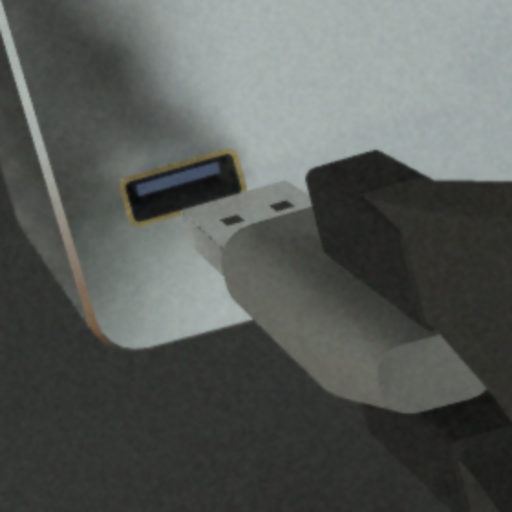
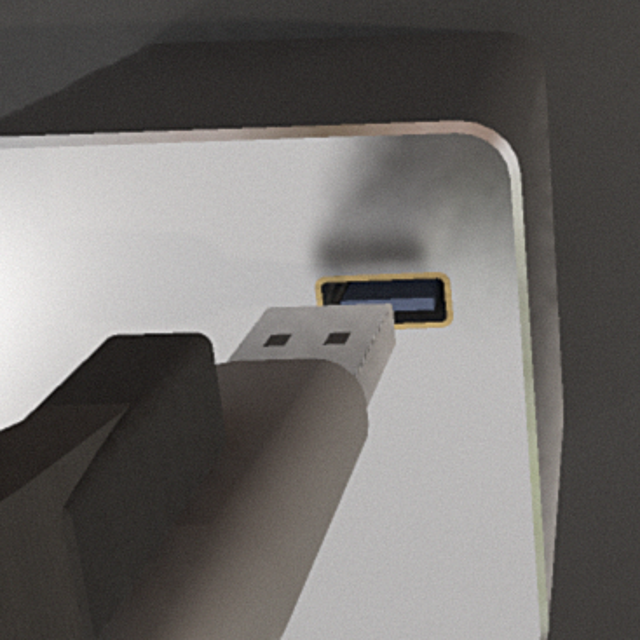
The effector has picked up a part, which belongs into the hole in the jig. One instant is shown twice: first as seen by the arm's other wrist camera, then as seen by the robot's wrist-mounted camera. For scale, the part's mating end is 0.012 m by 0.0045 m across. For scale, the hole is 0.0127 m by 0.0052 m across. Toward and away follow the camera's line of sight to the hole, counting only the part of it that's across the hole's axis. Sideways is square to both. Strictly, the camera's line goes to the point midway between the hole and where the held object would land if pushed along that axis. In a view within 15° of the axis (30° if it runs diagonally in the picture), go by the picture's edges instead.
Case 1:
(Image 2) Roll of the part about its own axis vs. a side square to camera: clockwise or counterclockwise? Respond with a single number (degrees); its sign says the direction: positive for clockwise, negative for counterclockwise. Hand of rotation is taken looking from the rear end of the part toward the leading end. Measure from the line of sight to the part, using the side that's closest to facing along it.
-33
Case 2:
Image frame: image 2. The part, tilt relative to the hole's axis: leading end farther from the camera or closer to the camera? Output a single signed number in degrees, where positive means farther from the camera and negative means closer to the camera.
+1
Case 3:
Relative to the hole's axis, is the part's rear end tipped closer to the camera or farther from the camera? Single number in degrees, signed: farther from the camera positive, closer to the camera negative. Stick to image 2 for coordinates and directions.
-1
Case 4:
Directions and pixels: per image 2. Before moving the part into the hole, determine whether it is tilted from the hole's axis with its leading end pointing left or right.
right
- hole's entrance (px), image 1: (182, 188)
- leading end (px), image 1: (237, 212)
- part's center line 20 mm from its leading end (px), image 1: (334, 290)
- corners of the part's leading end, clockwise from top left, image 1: (179, 209), (286, 178), (295, 215), (189, 245)
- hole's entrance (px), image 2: (384, 302)
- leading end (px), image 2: (332, 325)
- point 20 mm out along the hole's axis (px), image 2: (319, 444)
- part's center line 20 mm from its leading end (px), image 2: (237, 484)
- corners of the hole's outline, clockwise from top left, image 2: (320, 281), (444, 277), (448, 321), (325, 326)
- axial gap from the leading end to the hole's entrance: 6.4 mm
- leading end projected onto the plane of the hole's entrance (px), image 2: (352, 288)
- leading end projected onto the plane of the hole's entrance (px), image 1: (213, 193)
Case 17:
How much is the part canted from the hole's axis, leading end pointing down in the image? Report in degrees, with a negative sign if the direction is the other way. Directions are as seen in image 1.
-1
